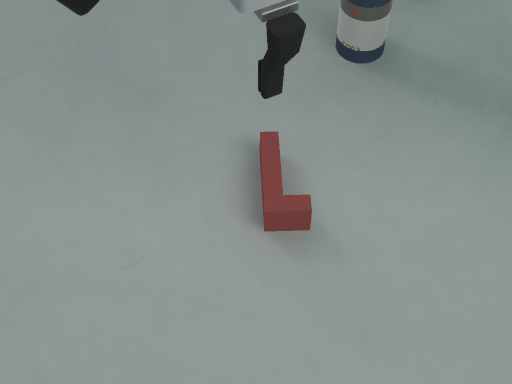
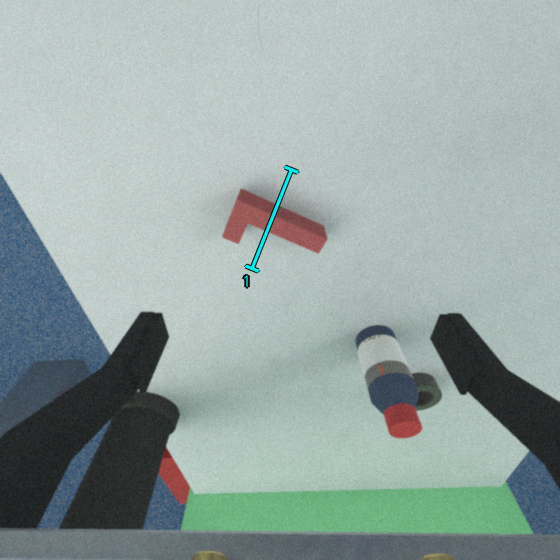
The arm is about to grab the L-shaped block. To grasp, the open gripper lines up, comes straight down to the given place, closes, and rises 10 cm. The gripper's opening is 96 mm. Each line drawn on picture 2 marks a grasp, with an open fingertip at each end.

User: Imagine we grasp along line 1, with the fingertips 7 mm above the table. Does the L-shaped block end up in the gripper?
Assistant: Yes.

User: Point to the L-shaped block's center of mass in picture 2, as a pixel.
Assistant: (271, 221)
